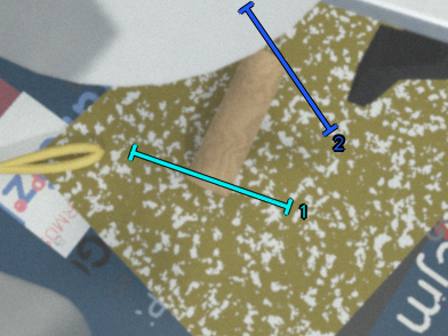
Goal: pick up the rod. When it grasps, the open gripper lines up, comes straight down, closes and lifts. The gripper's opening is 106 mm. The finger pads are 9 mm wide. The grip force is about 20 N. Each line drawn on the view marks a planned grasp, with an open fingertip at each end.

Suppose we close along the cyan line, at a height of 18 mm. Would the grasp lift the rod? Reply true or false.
true
